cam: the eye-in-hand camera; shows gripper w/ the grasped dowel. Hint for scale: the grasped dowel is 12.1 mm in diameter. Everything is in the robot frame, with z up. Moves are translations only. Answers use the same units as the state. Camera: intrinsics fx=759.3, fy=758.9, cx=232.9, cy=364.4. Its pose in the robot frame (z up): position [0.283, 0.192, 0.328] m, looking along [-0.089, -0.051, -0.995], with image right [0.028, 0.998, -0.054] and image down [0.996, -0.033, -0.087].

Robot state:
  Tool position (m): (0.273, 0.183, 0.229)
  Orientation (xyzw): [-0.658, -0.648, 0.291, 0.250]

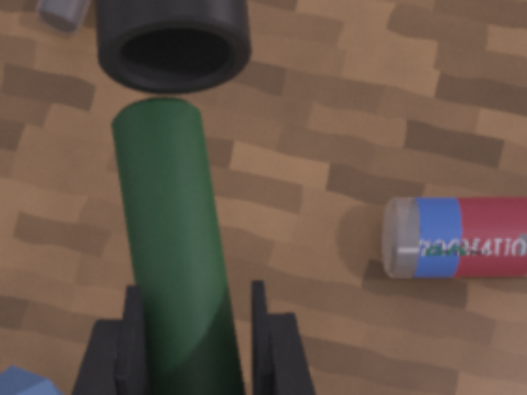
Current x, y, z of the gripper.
(0.273, 0.183, 0.229)

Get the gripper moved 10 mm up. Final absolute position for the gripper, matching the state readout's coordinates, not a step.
(0.273, 0.183, 0.239)
